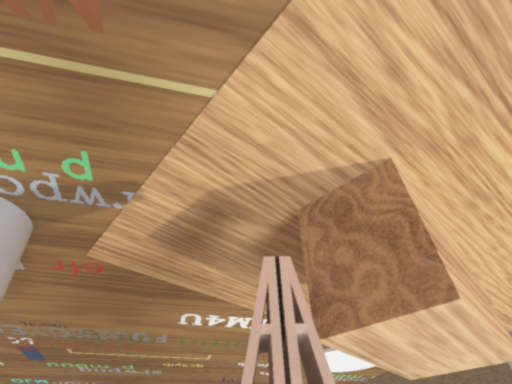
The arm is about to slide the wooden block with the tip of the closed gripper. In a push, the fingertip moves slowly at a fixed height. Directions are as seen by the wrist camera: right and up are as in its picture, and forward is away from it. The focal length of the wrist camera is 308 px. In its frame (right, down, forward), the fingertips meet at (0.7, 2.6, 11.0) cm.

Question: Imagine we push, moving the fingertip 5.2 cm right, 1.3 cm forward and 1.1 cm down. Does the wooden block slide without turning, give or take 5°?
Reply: No.

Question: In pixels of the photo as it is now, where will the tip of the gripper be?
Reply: (403, 284)

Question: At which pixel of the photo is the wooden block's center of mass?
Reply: (401, 279)

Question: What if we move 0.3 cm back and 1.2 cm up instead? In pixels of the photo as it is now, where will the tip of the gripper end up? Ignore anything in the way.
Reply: (276, 232)

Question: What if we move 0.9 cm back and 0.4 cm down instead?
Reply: (277, 283)

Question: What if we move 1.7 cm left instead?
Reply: (227, 265)

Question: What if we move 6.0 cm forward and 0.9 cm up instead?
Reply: (268, 223)

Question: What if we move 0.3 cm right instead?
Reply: (283, 265)

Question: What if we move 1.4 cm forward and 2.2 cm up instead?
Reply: (273, 203)

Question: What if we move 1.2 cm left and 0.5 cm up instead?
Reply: (241, 251)

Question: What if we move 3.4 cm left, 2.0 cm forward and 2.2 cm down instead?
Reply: (193, 306)
